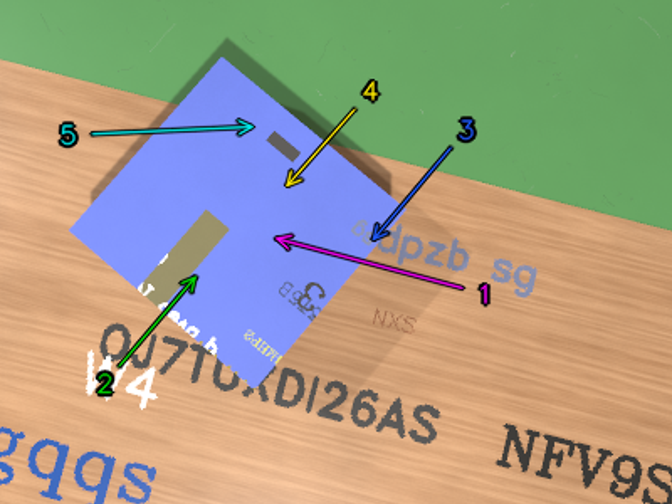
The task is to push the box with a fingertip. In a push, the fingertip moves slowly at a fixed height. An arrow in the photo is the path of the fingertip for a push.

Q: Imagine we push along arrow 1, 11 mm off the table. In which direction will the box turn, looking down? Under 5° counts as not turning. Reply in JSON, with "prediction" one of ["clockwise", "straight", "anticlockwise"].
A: {"prediction": "straight"}
